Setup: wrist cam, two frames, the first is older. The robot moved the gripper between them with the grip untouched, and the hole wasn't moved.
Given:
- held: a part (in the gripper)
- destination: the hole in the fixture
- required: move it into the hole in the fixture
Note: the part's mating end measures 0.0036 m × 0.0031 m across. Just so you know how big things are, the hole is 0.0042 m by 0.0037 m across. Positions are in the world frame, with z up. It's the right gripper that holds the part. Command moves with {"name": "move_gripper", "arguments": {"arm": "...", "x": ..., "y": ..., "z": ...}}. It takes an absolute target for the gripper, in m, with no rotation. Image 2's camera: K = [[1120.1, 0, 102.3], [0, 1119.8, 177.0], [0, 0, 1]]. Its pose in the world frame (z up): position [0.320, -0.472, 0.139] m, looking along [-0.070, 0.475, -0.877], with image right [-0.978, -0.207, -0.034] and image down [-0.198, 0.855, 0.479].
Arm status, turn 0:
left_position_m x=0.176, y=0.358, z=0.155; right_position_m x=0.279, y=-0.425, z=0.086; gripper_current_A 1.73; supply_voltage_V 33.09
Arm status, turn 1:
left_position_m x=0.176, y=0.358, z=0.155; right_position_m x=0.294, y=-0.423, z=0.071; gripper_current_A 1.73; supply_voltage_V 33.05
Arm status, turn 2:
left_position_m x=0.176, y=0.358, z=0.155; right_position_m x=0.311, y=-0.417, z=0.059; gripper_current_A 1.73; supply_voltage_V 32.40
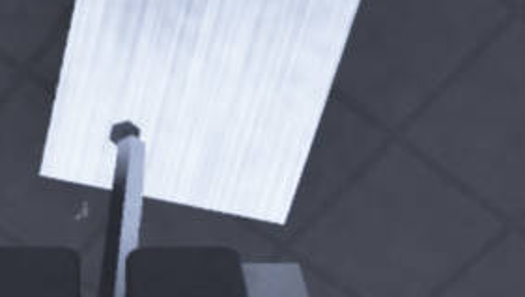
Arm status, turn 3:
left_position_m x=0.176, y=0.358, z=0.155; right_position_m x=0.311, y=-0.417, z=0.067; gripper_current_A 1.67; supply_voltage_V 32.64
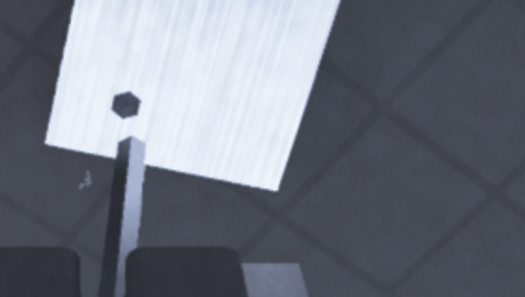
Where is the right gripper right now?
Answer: x=0.311, y=-0.417, z=0.067

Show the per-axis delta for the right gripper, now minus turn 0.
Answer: x=0.032, y=0.008, z=-0.019

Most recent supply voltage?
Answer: 32.64 V

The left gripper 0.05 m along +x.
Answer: {"name": "move_gripper", "arguments": {"arm": "left", "x": 0.226, "y": 0.358, "z": 0.155}}
